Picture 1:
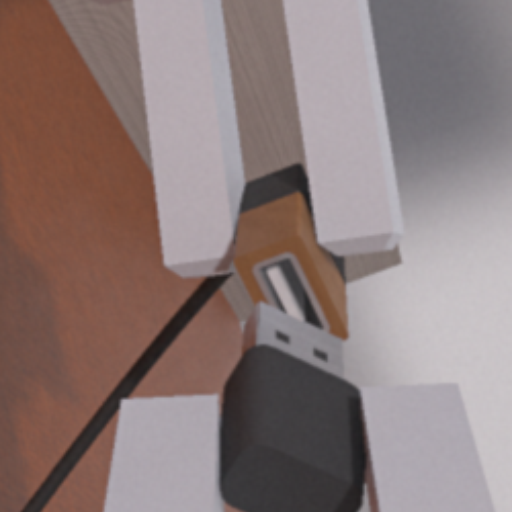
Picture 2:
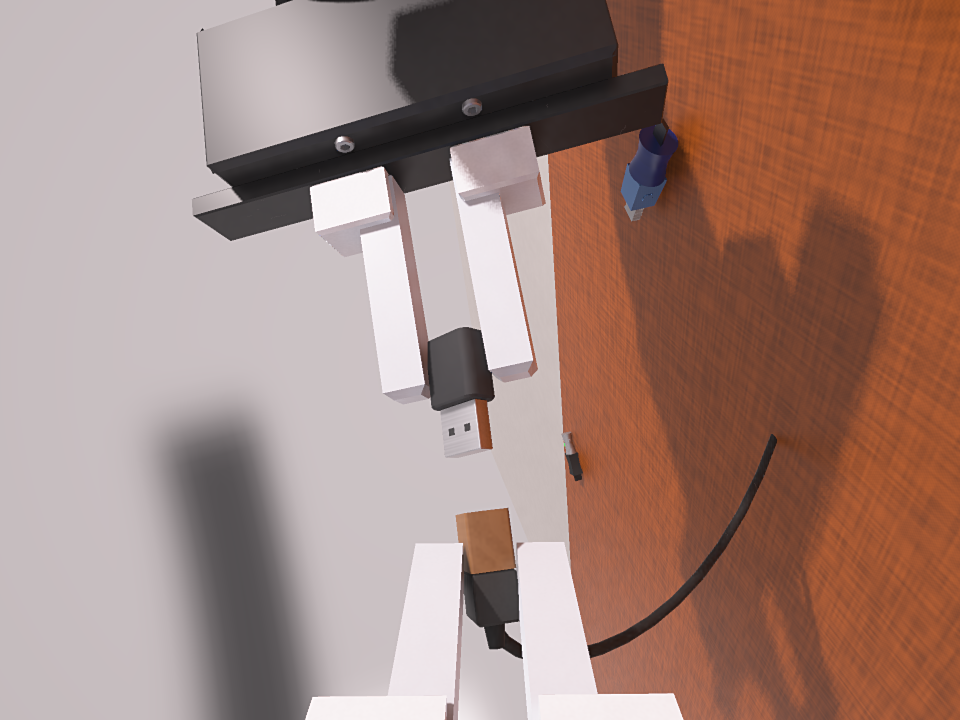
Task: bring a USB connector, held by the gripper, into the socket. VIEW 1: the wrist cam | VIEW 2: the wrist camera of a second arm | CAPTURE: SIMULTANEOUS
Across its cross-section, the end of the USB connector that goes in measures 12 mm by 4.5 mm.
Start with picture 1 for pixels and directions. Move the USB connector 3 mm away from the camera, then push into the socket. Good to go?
Not yet. Tilt the USB connector's back end 2° towards the camera, pivoting on its leading end. Roll it 38° clockwise, as seen from its back end. Then make that move, and guide it straight in.

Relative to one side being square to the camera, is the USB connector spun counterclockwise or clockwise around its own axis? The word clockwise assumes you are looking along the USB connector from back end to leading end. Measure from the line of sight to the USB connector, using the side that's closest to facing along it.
clockwise

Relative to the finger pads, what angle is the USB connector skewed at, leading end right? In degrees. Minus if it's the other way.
3

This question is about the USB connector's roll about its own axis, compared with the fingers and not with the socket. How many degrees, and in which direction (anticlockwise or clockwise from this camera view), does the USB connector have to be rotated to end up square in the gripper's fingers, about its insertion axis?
31°, anticlockwise

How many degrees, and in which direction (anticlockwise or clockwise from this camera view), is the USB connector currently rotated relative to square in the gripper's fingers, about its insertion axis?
31°, clockwise
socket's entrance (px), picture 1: (291, 299)
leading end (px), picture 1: (293, 332)
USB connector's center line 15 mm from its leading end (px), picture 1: (292, 408)
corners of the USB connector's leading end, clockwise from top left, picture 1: (259, 299), (343, 339), (326, 365), (242, 326)
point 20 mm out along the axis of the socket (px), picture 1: (289, 384)
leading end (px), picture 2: (468, 453)
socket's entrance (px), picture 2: (480, 511)
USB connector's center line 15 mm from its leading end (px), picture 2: (461, 392)
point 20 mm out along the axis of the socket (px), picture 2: (470, 428)
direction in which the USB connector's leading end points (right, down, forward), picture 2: [0.12, 0.95, -0.28]
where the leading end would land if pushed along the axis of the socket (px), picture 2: (475, 512)
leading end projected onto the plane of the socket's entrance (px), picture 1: (294, 278)

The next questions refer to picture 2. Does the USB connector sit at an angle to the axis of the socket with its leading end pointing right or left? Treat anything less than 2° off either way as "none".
none
